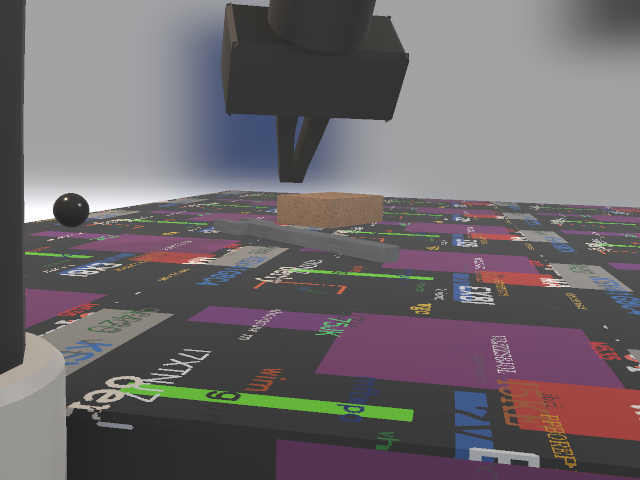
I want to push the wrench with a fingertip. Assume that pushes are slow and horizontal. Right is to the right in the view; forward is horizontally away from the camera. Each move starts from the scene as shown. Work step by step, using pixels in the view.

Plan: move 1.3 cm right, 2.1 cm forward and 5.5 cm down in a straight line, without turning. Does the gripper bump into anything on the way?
Path of the gripper's tip: (290, 176) to (303, 238)
Height above the table: 5.7 cm to 0.2 cm
After 4.6 cm, a finger hits the wrench at (304, 229).
Answer: Yes

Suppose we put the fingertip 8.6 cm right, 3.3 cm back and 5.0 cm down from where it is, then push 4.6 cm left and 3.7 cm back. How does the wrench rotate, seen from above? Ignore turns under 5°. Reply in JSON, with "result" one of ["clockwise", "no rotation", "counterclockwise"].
Center of mass: (293, 235)
Path: (392, 243) to (336, 247)
Looking along the push, its line passes 8.2 cm left of the center of mass.
Pushing on the left turns it clockwise.
Answer: {"result": "clockwise"}
